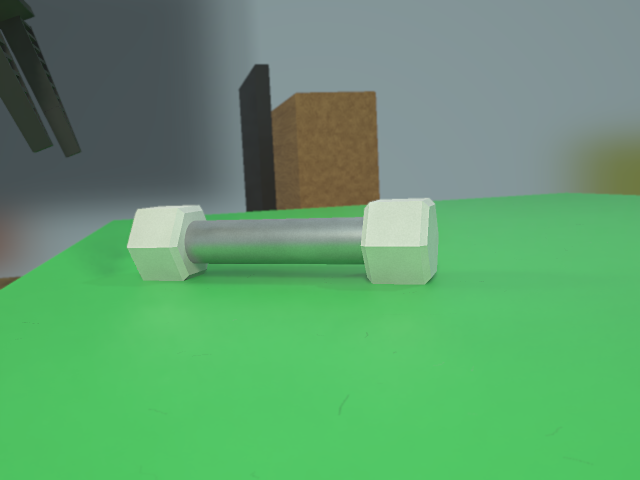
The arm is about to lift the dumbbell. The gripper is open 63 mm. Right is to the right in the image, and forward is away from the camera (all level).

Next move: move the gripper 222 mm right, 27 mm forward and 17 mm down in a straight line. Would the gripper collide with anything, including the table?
No
